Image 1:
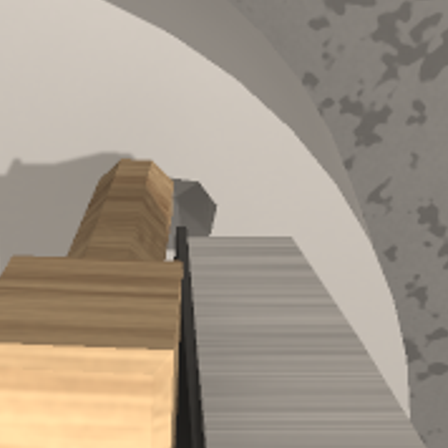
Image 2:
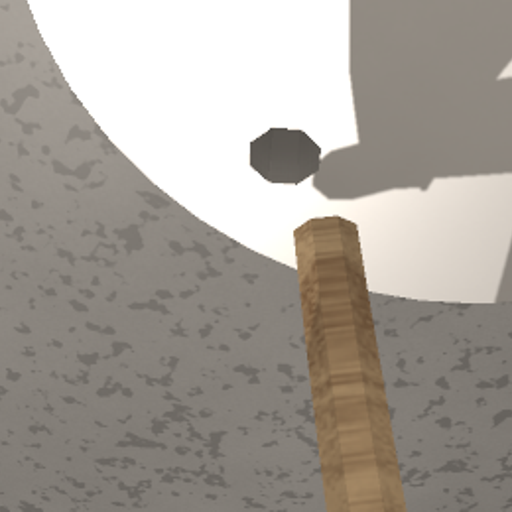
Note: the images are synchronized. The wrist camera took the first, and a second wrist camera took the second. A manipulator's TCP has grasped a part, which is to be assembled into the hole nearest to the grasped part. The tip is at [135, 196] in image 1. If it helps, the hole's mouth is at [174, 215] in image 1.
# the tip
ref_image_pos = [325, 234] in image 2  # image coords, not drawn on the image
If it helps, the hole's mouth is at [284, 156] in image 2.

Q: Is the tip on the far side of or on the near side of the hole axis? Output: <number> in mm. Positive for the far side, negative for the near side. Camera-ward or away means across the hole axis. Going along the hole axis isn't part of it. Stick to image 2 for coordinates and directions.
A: 5.4

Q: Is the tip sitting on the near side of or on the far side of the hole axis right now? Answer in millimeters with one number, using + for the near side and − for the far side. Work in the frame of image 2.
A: -5.4

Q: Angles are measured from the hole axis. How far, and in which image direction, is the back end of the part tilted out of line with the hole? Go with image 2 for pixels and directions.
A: 6.5° to the right

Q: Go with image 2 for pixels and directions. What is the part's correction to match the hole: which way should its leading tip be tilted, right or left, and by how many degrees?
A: Right, 6.5 degrees

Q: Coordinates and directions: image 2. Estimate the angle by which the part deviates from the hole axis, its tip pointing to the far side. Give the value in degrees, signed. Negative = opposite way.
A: -14.2

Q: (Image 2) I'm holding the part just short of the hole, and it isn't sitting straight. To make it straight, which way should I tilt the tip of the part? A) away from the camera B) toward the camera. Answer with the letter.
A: A
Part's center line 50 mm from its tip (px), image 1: [89, 362]
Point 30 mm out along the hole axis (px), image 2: [273, 346]
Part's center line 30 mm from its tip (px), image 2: [361, 480]
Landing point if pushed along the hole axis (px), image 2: [325, 193]
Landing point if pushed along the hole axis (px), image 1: [133, 162]

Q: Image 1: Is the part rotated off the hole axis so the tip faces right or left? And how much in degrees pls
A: Right, 3.5°

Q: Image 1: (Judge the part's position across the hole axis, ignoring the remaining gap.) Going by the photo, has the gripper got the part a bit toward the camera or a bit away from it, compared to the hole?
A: A bit toward the camera, 6.3 mm.

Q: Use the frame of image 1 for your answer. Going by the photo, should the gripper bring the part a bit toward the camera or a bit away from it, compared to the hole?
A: A bit away from the camera, 6.3 mm.
